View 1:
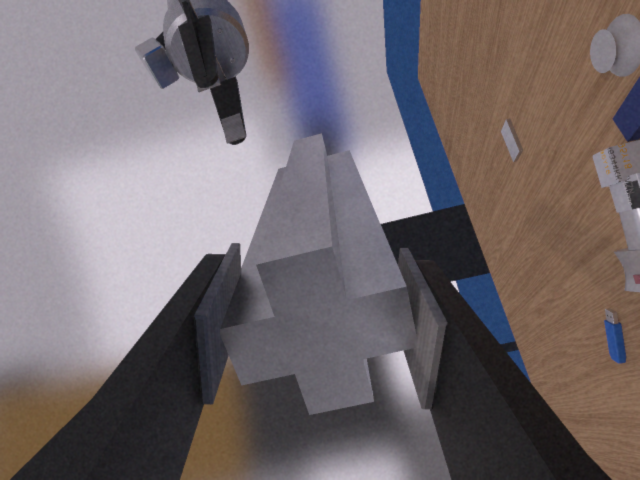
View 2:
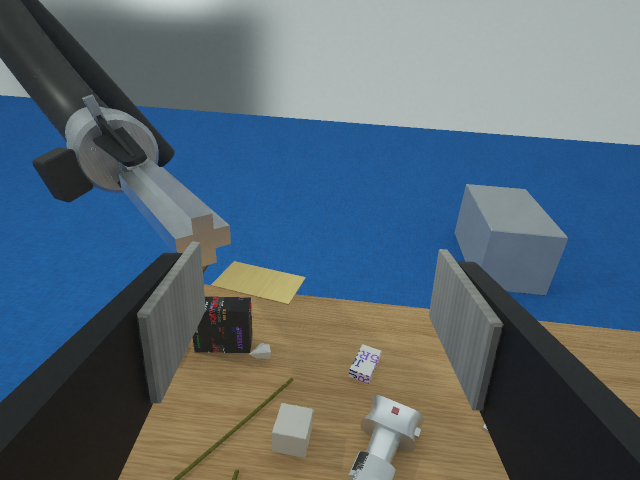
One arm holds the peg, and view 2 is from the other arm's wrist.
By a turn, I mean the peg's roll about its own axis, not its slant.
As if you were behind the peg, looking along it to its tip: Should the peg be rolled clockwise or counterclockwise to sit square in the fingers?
Clockwise

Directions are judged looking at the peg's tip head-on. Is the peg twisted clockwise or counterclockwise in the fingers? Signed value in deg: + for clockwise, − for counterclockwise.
17

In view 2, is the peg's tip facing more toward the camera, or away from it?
Toward
